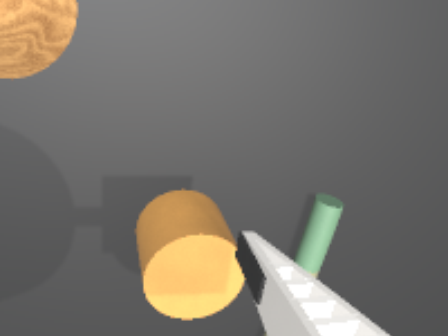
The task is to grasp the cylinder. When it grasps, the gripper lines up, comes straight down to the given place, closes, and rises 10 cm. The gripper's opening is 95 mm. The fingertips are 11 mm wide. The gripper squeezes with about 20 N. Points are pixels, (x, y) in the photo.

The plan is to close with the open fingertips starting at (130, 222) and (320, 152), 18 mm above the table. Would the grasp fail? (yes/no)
yes
